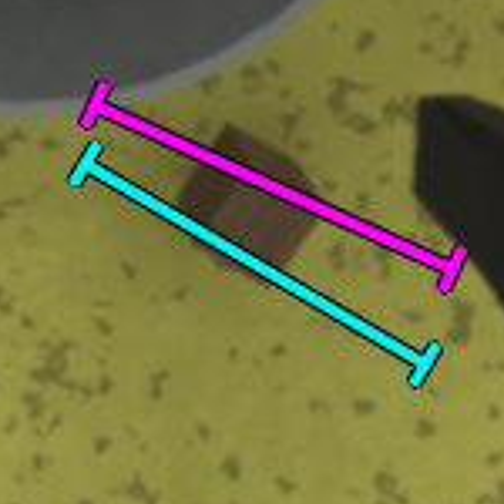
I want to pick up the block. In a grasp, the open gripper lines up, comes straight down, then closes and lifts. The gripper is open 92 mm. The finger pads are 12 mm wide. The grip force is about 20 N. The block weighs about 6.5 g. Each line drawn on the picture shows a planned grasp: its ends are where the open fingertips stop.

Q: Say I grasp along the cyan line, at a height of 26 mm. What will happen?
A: The fingers miss it, and close on air.
